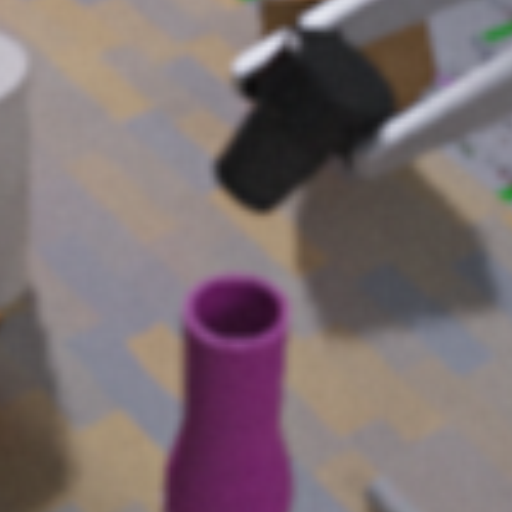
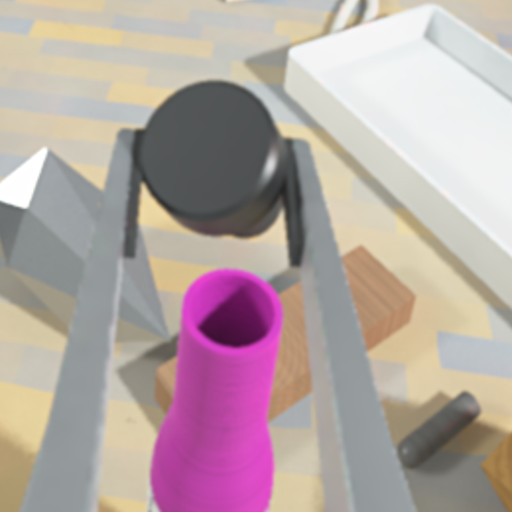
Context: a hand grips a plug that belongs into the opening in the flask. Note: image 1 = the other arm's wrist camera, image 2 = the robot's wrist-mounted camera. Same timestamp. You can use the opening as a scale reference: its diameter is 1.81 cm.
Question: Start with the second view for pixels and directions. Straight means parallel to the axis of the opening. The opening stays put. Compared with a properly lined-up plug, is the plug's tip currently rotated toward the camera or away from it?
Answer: The tip is rotated 31° away from the camera.
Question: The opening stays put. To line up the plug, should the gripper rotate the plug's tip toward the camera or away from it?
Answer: Rotate the tip 31° toward the camera.
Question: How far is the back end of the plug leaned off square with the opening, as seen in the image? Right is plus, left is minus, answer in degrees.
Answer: -15°
